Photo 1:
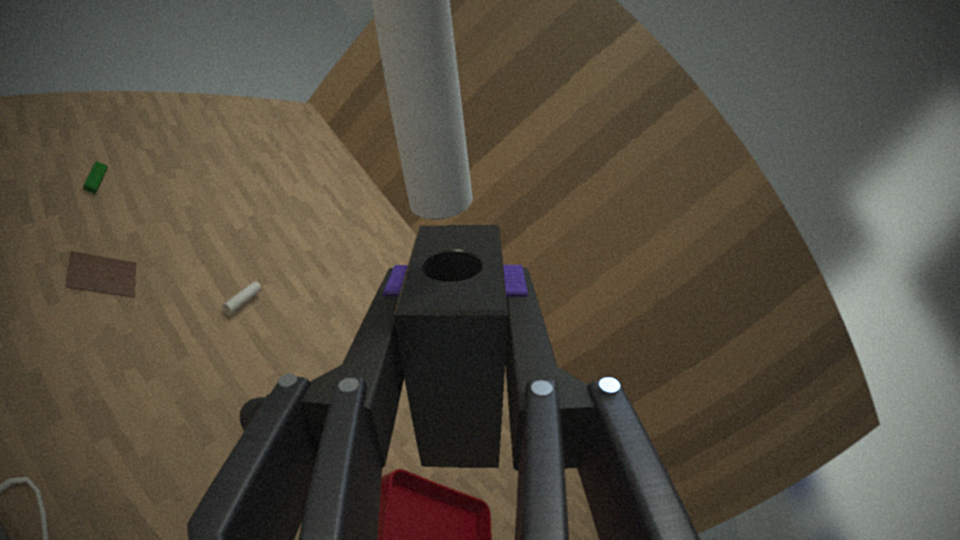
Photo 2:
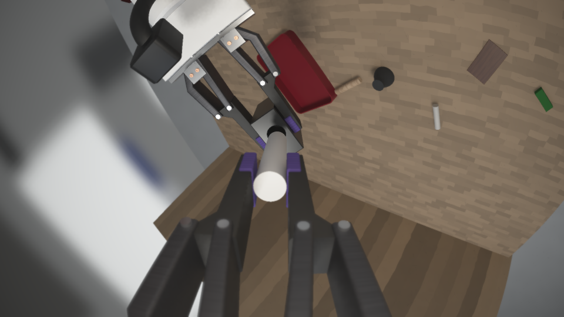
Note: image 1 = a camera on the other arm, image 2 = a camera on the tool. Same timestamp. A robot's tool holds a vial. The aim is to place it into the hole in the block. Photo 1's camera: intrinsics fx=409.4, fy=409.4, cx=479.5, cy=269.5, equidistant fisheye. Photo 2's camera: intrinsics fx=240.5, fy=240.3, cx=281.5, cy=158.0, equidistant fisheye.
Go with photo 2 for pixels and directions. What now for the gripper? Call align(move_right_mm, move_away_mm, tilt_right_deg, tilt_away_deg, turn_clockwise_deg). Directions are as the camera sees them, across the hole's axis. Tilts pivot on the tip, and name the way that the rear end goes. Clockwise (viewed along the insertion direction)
align(-1.2, 2.0, 1, 9, 0)
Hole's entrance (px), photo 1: (451, 264)
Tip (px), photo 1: (441, 204)
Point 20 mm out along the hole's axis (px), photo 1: (449, 203)
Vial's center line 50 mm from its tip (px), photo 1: (414, 24)
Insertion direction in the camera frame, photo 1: [0.00, 0.85, 0.52]
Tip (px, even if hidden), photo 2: (277, 140)
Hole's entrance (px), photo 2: (276, 134)
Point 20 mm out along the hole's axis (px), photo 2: (275, 142)
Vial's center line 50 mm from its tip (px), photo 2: (274, 157)
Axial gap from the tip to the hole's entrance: 20 mm
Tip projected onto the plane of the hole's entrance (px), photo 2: (277, 132)
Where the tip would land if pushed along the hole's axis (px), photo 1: (444, 265)
